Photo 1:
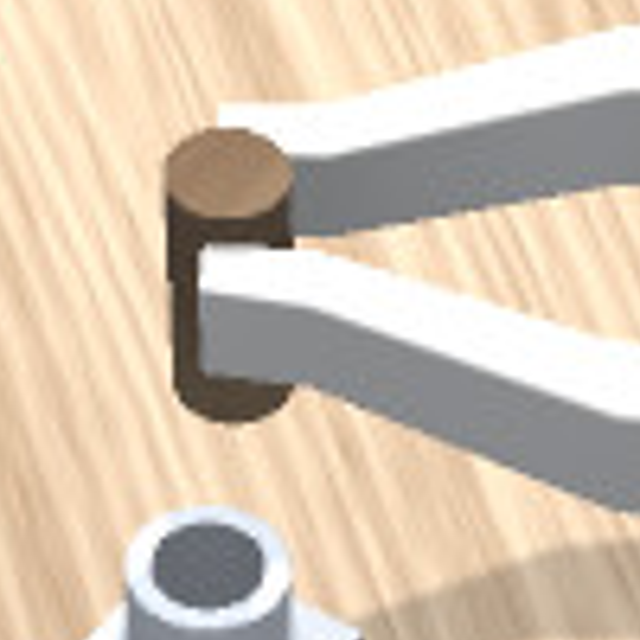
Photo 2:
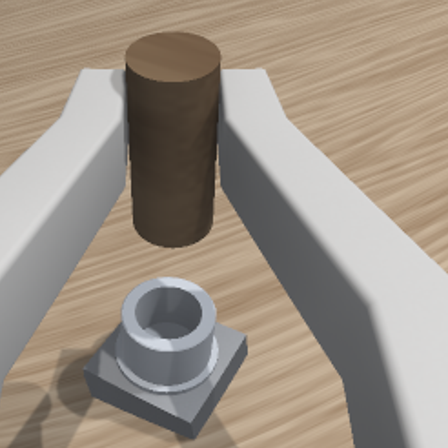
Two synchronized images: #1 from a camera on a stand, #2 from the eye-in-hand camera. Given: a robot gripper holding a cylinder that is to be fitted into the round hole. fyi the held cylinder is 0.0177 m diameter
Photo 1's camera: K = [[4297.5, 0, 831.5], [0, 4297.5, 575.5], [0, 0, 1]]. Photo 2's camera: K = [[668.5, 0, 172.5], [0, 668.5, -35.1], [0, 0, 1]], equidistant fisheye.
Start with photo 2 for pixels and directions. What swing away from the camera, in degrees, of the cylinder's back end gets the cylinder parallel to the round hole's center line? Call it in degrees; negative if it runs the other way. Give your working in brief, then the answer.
Leading end at [173, 218]
30 mm back along its center line: [173, 110]
If it were straight, that would be at [177, 112]
The difference has a component of 1.9 px further from the camera
At about 3.15 px/mm, that's 1.9 / 3.15 = 0.6 mm
Its back end leans asin(0.6 / 30) = 1° that way, so its leading end points nearer to the camera
=> -1
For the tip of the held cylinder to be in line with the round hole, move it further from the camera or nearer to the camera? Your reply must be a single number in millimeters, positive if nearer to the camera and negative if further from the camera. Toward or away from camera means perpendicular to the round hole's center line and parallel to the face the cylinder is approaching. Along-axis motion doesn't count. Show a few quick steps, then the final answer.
Photo 2: leading end at [173, 218], round hole at [168, 312]
Photo 1: leading end at [234, 379], round hole at [208, 565]
Let g be the gap along the axis, d the offset away from photo 2's camera, and s the offset to the right in photo 2
s ≈ 0.0 mm
In photo 2 it looks 20.9 mm out along the axis: 0.58 g + 0.82 d = 20.9
In photo 1 it looks 3.9 mm across the axis (right is positive): -0.99 d + 0.12 s = 3.9
Solving: g = 41.6 mm, d = -3.9 mm
=> -3.9
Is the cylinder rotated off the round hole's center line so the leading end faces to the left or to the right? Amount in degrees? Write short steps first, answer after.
Leading end at [173, 218]
30 mm back along its center line: [173, 110]
If it were straight, that would be at [177, 112]
The difference has a component of 4.9 px to the left
At about 5.18 px/mm, that's 4.9 / 5.18 = 0.9 mm
Its back end leans asin(0.9 / 30) = 2° that way, so its leading end points to the right
=> right, 2 degrees
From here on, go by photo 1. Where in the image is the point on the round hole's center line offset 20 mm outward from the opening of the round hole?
[207, 477]
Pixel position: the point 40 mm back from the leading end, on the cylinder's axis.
[227, 186]
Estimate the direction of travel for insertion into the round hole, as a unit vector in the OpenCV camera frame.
[-0.11, 0.65, 0.75]
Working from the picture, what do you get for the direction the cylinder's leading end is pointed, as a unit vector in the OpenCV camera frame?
[-0.08, 0.63, 0.77]
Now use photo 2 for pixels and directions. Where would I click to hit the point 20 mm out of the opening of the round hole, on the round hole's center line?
[170, 266]
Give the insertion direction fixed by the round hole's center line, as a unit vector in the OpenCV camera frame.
[-0.03, 0.90, 0.43]
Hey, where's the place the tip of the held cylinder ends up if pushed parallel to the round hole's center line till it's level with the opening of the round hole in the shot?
[168, 323]
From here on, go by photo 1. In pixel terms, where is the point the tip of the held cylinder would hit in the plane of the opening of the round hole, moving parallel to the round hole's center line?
[234, 567]
